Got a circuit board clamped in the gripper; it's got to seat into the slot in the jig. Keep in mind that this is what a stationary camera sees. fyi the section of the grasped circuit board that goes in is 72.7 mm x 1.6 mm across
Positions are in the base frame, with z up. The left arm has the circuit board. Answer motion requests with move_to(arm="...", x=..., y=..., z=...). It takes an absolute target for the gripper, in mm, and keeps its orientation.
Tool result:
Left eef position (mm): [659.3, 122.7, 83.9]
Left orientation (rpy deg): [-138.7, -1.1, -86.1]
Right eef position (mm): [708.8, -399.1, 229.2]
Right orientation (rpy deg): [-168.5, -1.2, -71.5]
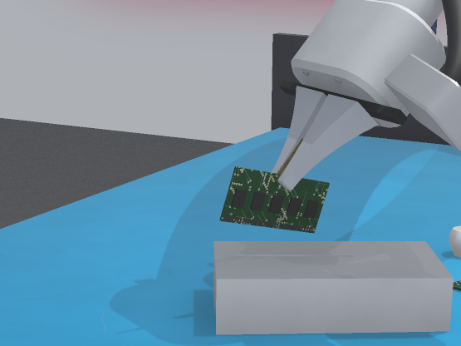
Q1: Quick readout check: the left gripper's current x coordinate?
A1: 659.3
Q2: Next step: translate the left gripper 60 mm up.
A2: move_to(arm="left", x=659.3, y=122.7, z=143.9)
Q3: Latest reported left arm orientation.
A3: [-138.7, -1.1, -86.1]
